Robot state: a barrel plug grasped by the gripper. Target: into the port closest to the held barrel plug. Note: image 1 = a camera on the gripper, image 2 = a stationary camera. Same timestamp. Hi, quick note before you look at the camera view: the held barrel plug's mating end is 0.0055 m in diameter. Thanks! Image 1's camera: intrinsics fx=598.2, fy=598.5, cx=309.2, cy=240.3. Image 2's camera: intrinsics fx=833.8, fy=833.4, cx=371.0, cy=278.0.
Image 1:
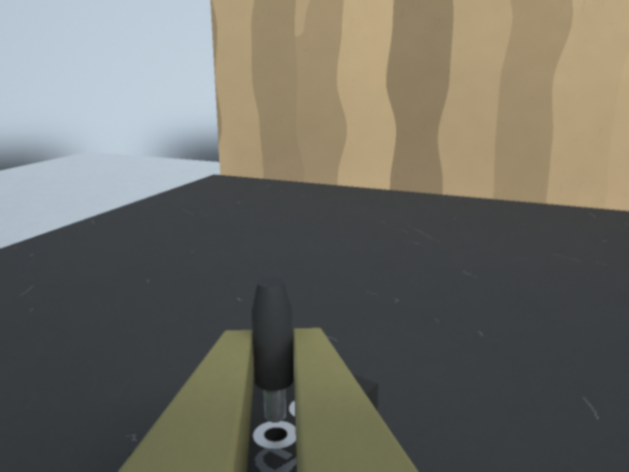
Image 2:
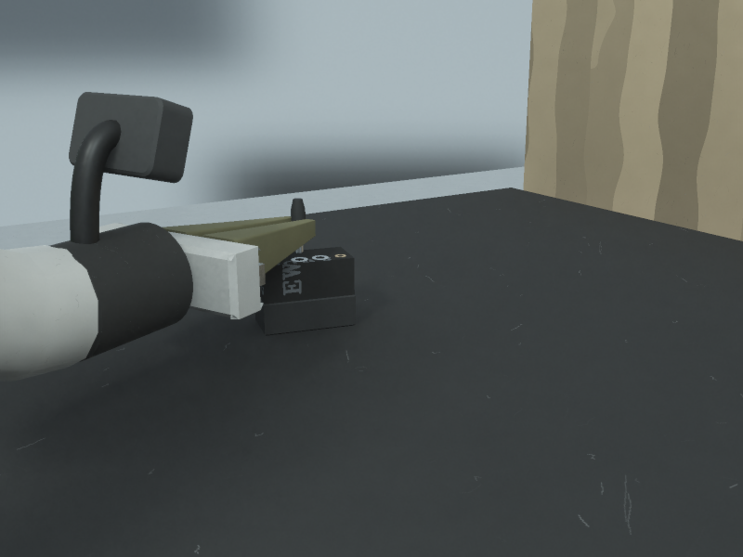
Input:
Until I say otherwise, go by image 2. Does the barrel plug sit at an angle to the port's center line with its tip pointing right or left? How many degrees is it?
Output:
0 deg

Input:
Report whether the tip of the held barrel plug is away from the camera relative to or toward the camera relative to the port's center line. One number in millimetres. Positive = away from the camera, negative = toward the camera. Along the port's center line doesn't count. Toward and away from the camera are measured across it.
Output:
-0.2
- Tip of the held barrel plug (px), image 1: (275, 418)
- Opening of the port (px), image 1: (275, 434)
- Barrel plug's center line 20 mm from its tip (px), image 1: (273, 347)
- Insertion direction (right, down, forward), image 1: [0.01, 0.95, 0.31]
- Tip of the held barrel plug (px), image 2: (299, 252)
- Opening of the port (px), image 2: (299, 259)
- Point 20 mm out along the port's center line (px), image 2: (298, 231)
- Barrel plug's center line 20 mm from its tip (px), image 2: (298, 224)
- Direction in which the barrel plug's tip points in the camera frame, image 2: [0.00, 0.96, 0.29]
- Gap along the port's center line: 4.9 mm
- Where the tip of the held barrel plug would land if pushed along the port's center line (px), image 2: (299, 259)
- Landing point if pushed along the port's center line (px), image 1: (275, 434)
